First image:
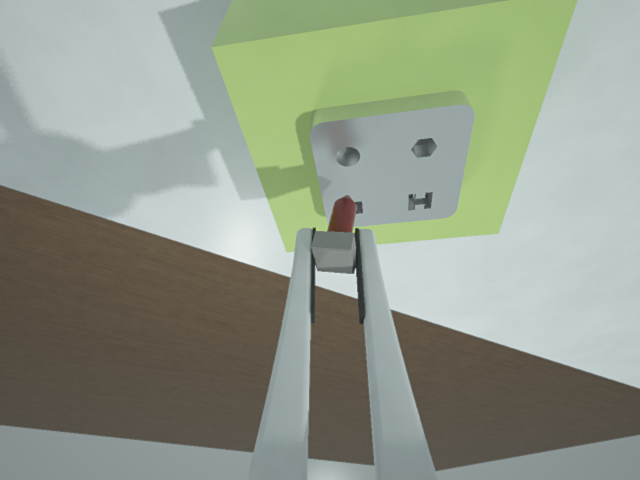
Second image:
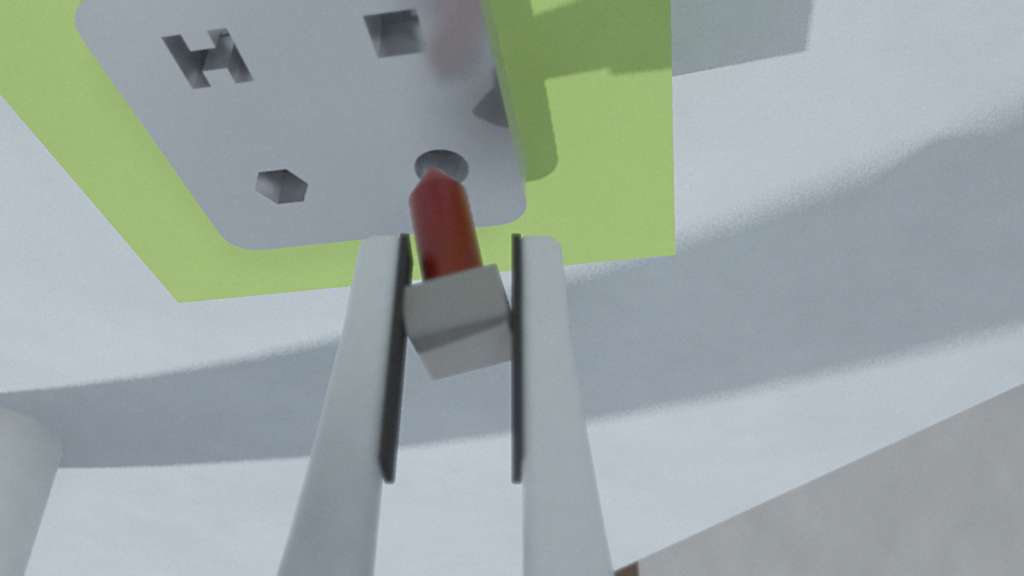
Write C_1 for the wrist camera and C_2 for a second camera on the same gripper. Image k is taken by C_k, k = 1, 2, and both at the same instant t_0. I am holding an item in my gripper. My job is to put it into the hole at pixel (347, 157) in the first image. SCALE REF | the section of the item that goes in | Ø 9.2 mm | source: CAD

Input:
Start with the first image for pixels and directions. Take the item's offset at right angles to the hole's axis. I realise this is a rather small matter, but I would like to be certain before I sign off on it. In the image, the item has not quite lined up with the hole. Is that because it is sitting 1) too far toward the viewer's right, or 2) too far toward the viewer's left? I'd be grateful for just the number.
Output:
2

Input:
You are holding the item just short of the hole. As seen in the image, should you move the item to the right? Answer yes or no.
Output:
Yes

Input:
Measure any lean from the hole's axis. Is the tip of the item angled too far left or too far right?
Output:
Too far right

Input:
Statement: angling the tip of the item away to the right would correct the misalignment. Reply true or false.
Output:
false

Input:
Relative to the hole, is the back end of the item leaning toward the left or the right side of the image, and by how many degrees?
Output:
Toward the left side, 11 degrees

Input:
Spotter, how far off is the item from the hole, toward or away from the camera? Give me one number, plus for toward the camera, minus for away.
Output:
-11.1 mm

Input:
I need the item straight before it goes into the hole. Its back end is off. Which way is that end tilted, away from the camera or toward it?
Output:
Toward the camera.

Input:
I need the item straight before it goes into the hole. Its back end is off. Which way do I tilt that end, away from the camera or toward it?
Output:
Away from the camera.
